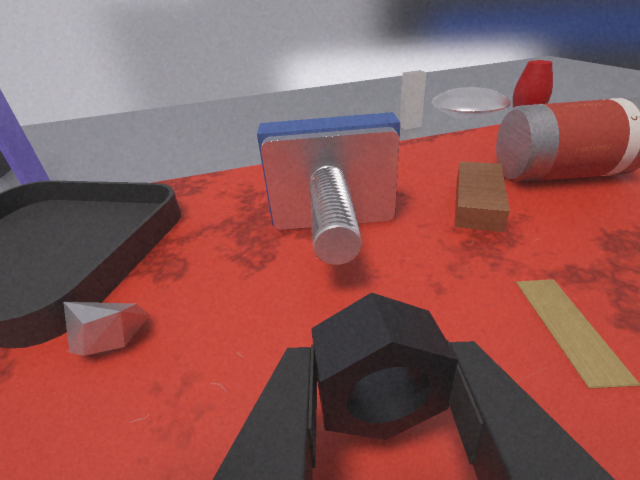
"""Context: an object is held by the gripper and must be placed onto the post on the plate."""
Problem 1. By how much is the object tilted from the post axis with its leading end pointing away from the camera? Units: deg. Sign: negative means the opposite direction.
+3

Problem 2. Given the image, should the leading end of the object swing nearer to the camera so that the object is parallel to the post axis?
yes

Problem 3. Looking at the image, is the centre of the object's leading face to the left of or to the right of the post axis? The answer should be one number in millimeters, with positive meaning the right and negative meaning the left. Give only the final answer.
+5.2

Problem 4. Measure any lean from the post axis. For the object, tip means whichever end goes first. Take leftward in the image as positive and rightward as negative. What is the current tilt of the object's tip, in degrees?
6°

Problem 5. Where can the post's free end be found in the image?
(337, 246)

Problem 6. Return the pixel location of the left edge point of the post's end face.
(314, 250)

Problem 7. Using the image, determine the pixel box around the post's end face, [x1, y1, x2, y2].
[314, 227, 360, 264]

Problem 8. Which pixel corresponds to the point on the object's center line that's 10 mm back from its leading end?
(380, 372)

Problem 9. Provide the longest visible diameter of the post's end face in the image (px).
46 px

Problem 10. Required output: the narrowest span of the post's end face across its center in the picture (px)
37 px

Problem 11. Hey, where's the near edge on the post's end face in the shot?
(334, 227)

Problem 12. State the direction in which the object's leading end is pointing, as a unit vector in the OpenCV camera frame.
[-0.14, -0.51, 0.85]

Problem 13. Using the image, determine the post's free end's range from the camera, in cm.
14.0 cm

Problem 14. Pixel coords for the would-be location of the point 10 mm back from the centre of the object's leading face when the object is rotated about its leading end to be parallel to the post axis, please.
(376, 374)

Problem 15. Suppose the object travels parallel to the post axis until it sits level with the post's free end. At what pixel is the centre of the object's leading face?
(350, 243)
